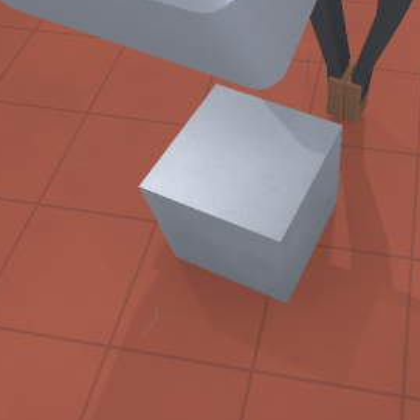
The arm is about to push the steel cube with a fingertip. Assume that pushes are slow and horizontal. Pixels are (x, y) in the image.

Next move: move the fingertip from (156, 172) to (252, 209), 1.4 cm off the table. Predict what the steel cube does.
It slides along with almost no turn.
